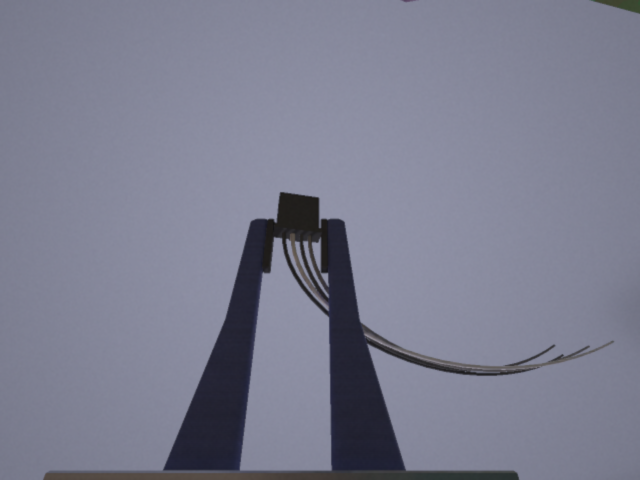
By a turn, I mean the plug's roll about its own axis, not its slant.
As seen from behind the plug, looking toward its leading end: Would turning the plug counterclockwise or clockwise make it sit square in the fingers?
Counterclockwise

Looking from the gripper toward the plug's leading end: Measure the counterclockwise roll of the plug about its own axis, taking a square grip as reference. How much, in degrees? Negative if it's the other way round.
-11.5
